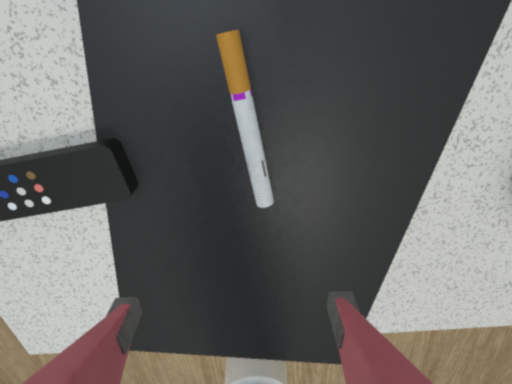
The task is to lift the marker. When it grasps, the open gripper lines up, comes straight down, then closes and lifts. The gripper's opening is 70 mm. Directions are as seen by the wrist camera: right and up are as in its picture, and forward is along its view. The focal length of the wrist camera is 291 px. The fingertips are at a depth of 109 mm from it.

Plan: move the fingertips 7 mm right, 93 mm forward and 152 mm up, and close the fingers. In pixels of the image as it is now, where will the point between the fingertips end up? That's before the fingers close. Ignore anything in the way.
[254, 33]

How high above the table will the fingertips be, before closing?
8 mm

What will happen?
It's held firmly, and lifts cleanly.

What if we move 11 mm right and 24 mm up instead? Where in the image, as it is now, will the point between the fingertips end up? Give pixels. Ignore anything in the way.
[263, 239]

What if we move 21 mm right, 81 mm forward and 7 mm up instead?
[275, 245]

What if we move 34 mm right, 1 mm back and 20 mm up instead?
[326, 250]

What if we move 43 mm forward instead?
[240, 271]

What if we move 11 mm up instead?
[234, 273]

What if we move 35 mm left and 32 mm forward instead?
[165, 277]

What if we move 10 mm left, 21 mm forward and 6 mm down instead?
[214, 296]

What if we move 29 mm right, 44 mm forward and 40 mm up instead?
[295, 194]
